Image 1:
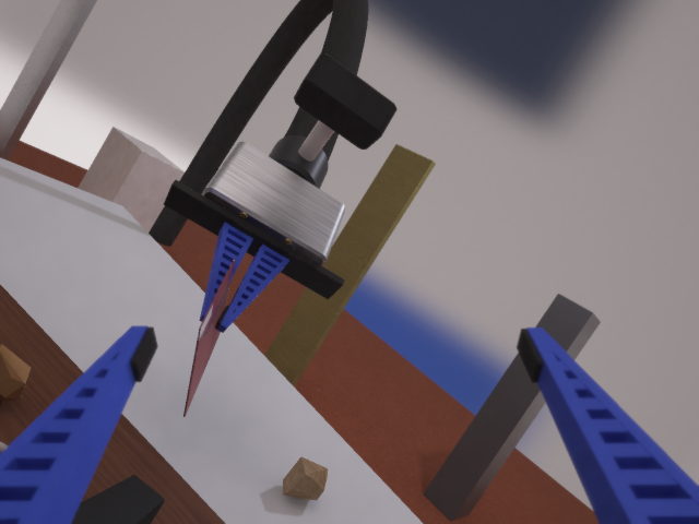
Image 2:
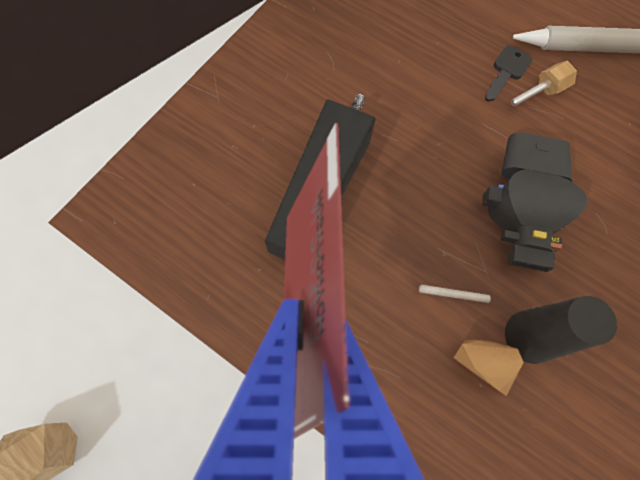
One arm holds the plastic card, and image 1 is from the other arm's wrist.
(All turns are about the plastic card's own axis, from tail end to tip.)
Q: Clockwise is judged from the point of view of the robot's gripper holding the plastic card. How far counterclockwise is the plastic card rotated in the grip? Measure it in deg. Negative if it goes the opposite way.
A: -18
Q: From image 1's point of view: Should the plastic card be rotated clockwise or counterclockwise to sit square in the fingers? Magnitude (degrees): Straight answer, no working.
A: Clockwise, 18°
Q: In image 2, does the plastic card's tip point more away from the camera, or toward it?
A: Away
